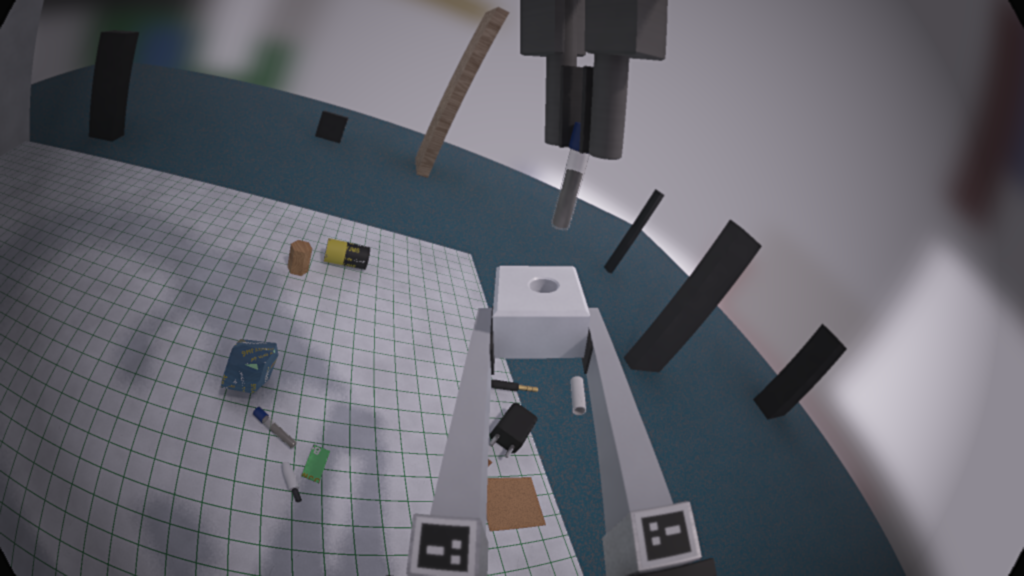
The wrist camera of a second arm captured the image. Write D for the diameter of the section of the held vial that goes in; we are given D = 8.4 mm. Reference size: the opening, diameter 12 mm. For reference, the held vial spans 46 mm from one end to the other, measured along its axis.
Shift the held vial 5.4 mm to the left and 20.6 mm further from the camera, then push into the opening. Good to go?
Not yet. That move goes the wrong way. Tilt the held vial's back end 11 degrees to the left, pivoting on its tip. Shift the held vial 5.4 mm to the left and 20.6 mm nearer to the camera. Then guide it straight in.
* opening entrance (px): [543, 284]
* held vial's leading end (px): [559, 226]
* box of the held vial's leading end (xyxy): [551, 223, 567, 230]
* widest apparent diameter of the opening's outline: 29 px
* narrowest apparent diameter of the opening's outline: 15 px
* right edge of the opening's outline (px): [558, 285]
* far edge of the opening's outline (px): [544, 277]
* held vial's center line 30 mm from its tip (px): [577, 162]
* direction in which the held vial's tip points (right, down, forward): [-0.20, 0.83, 0.52]
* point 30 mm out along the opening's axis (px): [546, 215]
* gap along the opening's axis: 18.0 mm
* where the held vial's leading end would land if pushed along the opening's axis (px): [557, 263]
